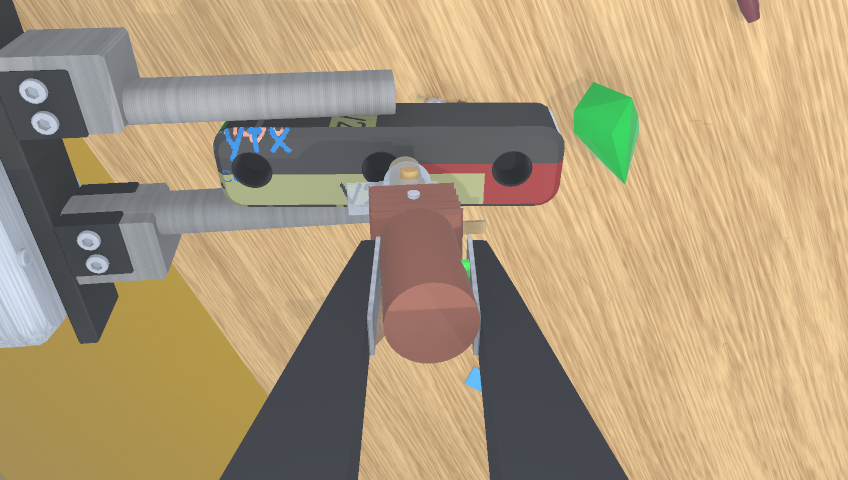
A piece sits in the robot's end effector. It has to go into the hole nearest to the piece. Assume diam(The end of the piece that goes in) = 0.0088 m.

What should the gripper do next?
Swing the piece's back end 4 degrees to the left and 9 degrees away from the viewer, pivoting on its tip. Shift the piece 0.006 m to the left and 0.001 m away from the viewer. Then slide it straight in.
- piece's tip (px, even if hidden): x=404, y=171
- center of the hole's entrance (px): x=382, y=169
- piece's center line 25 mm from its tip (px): x=411, y=210
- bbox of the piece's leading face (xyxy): [389, 156, 420, 186]
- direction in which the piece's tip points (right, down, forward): [-0.09, -0.45, 0.89]
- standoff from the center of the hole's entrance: 0.003 m
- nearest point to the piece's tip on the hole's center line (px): x=381, y=174
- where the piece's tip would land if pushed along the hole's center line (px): x=405, y=166
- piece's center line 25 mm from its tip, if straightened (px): x=402, y=224
